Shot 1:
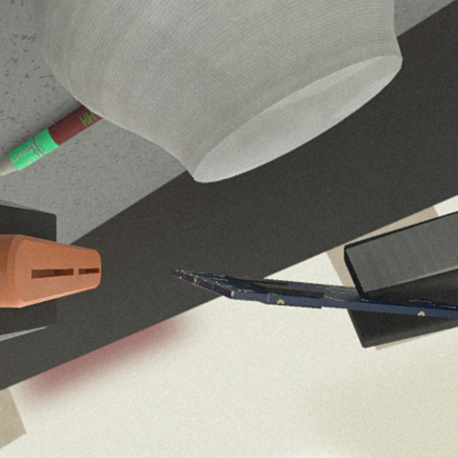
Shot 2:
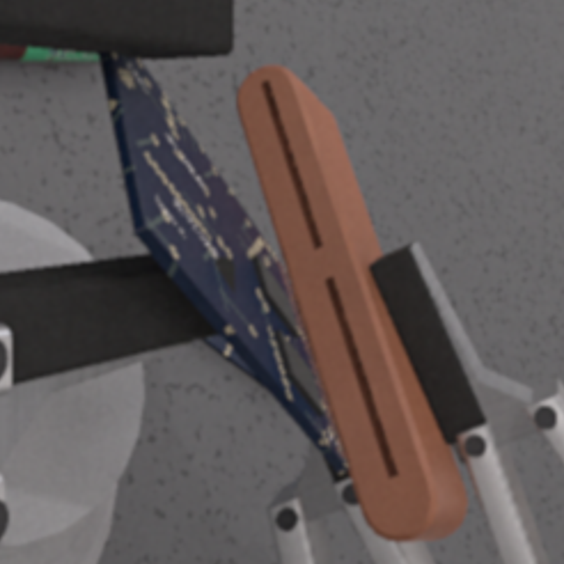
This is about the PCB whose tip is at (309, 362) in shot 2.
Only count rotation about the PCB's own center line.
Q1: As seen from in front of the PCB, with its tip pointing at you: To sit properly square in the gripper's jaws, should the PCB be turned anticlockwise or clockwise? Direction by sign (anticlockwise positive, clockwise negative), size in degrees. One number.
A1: 31.6
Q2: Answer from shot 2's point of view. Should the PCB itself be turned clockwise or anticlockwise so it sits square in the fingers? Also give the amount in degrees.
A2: Clockwise, 31.6°
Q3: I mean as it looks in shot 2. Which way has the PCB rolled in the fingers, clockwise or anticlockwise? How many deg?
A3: Anticlockwise, 31.6°
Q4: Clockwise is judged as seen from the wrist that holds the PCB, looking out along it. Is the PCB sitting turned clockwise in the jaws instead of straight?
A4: No
